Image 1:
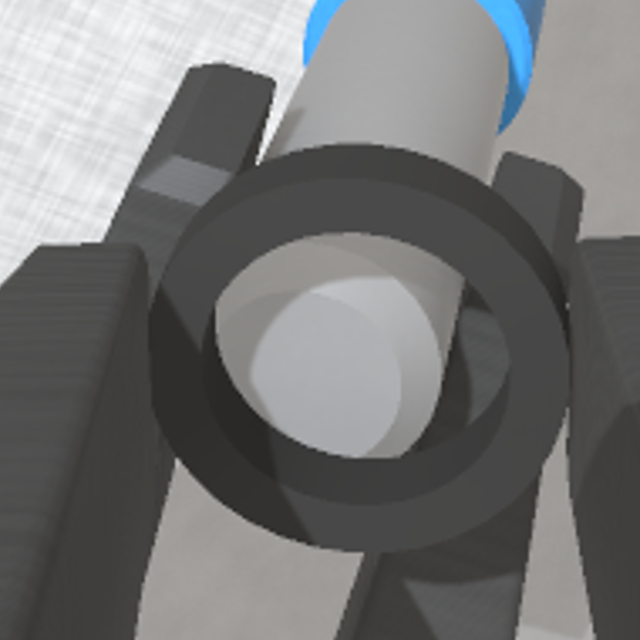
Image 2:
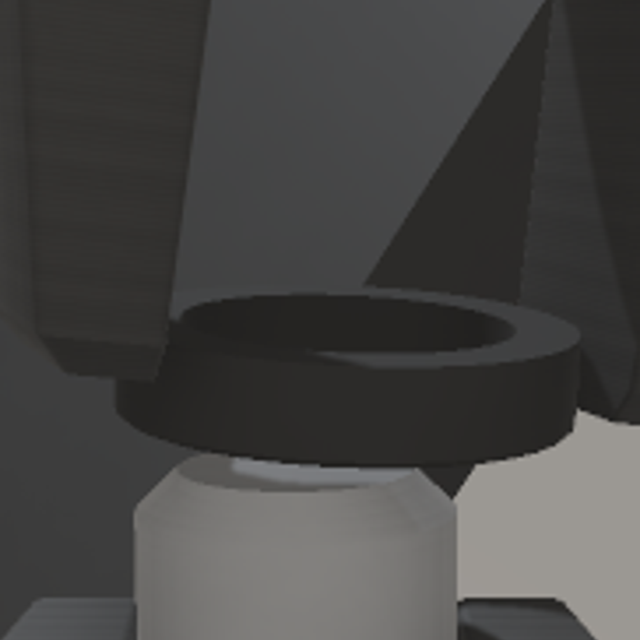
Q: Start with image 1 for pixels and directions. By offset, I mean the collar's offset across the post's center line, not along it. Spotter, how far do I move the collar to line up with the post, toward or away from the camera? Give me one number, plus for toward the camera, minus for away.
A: -5.0 mm
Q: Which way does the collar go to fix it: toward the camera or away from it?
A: Away from the camera, 5.0 mm.
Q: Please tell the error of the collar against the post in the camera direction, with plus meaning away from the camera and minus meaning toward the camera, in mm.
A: -5.0 mm
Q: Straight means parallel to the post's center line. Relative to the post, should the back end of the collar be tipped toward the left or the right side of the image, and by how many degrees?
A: Toward the left side, 3 degrees
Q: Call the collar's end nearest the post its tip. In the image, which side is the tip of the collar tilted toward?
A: Left
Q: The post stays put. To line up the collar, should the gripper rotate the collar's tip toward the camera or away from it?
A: Rotate the tip 2° away from the camera.
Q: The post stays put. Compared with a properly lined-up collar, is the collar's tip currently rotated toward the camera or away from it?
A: The tip is rotated 2° toward the camera.
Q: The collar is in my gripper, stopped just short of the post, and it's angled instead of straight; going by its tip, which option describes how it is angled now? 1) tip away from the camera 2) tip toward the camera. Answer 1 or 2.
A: 2
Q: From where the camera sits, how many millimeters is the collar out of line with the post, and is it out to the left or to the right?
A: 2.3 mm, to the right
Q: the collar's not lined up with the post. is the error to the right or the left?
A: to the right
